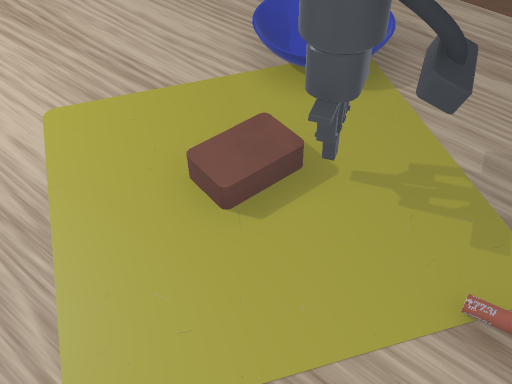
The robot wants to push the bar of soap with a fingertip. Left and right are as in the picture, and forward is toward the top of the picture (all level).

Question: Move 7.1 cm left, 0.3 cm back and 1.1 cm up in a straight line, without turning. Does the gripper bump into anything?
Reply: Yes.
